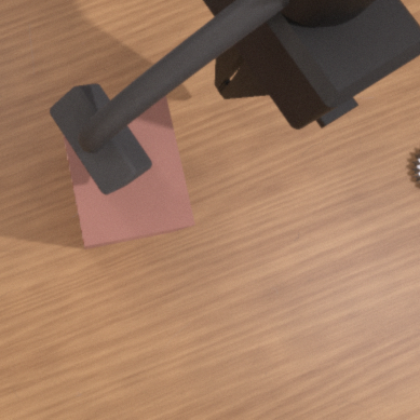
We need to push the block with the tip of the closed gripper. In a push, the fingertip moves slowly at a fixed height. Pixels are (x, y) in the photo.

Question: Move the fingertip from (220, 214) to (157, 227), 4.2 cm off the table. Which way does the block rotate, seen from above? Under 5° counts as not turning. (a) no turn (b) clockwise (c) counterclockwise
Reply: b
